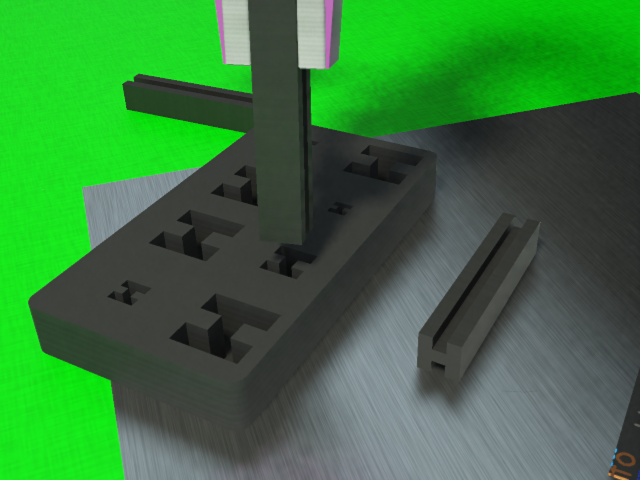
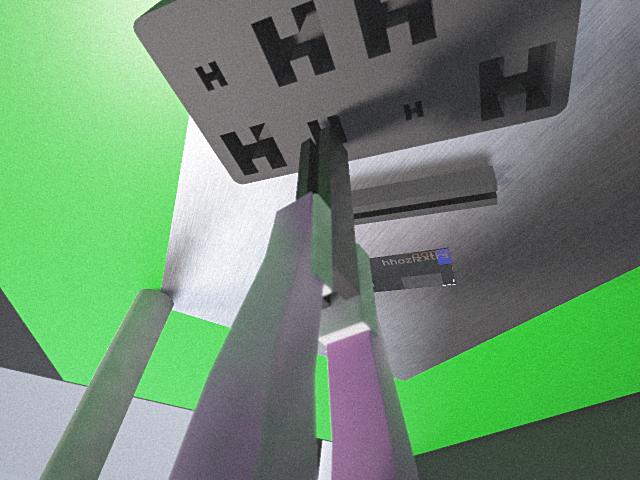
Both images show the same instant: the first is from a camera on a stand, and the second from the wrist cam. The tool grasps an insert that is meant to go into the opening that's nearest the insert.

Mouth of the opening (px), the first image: (288, 261)
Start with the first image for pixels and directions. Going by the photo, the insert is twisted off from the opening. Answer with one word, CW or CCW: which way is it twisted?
CCW
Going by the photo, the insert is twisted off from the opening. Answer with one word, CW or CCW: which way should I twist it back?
CW
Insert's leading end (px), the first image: (286, 233)
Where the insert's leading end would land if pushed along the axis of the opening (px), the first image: (288, 261)
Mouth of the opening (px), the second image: (327, 132)
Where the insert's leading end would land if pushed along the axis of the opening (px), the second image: (327, 132)
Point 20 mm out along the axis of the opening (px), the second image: (323, 153)
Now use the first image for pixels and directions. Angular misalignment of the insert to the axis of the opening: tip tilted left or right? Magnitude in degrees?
1.4° left
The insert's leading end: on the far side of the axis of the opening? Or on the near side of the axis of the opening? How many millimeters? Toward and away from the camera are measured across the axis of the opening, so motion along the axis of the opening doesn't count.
0.0 mm
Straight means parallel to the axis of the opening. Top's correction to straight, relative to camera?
9.2° toward the camera.
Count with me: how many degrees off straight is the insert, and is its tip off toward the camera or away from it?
9.2 degrees, toward the camera.
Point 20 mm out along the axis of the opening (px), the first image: (286, 223)
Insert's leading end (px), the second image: (324, 147)
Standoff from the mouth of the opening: 14.7 mm
